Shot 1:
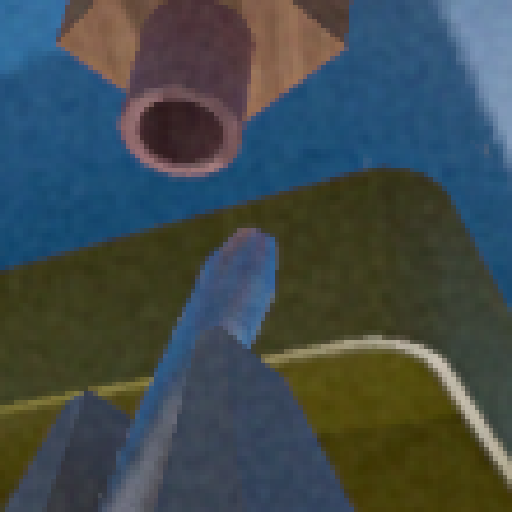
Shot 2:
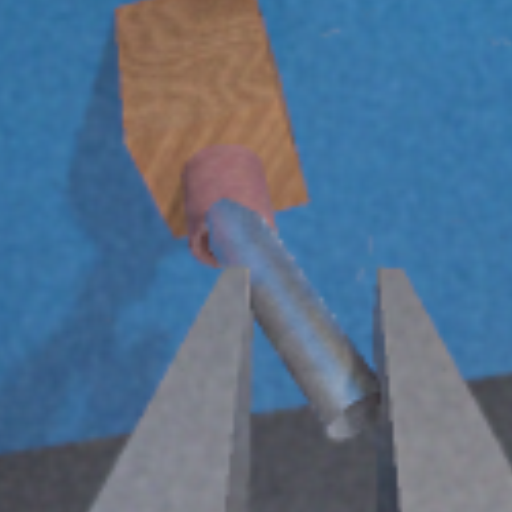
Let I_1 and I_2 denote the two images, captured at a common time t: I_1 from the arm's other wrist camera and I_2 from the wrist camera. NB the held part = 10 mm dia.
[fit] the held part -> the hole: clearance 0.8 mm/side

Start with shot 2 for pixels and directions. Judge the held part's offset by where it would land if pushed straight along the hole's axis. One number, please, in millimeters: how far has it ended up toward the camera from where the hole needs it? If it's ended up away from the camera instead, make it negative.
+16 mm
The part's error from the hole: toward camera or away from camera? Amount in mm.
Toward camera, 16 mm.
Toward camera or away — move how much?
16 mm away from the camera.
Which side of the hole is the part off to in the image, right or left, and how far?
Left, 1 mm
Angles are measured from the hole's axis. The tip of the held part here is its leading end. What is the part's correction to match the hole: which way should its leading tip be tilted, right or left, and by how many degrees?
Right, 20 degrees
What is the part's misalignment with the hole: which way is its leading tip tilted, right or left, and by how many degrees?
Left, 20 degrees
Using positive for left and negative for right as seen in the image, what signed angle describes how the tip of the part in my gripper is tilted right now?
20°
